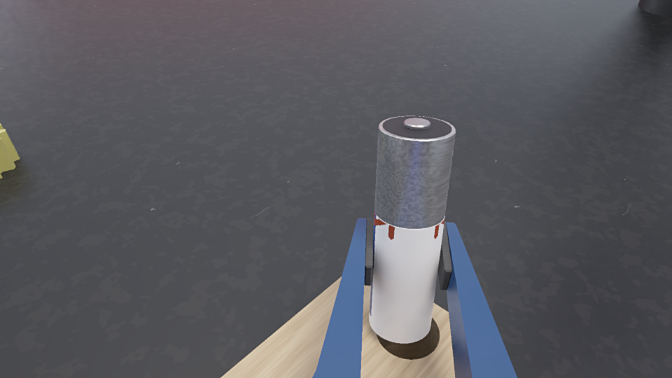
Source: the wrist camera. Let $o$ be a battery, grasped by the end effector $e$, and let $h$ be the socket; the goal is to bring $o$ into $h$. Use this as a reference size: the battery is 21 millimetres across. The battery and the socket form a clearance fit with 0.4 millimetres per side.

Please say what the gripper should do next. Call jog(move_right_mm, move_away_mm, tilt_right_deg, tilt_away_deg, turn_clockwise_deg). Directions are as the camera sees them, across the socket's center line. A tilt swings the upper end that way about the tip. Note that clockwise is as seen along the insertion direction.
jog(3.1, -1.8, 2, -11, 0)
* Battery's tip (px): (399, 321)
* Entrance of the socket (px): (407, 330)
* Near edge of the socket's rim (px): (403, 358)
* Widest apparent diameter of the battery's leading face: 62 px
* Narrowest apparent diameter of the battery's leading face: 42 px
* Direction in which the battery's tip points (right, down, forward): [-0.01, 0.90, 0.45]
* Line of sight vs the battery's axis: 48 degrees
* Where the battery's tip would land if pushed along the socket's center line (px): (399, 324)
